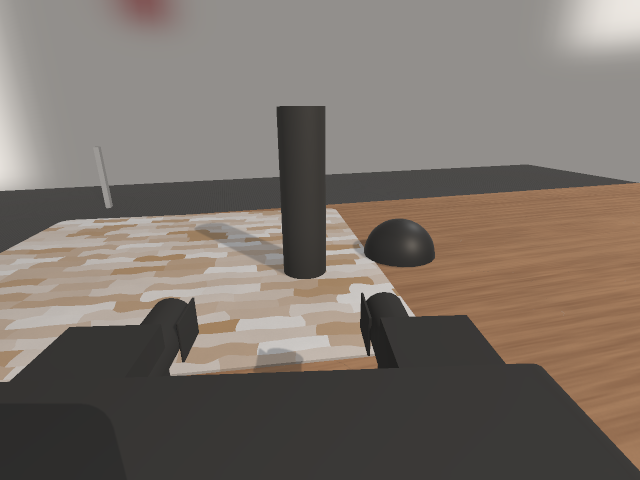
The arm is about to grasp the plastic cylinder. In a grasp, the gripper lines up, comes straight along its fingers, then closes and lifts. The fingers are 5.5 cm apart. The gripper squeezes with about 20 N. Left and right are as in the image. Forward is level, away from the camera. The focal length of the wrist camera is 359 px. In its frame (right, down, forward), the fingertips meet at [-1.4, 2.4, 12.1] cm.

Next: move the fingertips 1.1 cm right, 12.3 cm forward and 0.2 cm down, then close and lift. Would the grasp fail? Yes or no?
Yes

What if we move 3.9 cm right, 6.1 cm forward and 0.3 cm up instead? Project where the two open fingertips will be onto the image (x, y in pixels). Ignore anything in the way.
[315, 243] and [426, 240]

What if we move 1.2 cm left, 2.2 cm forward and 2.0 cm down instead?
[191, 329] and [325, 325]

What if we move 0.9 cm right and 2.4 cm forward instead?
[240, 282] and [377, 279]
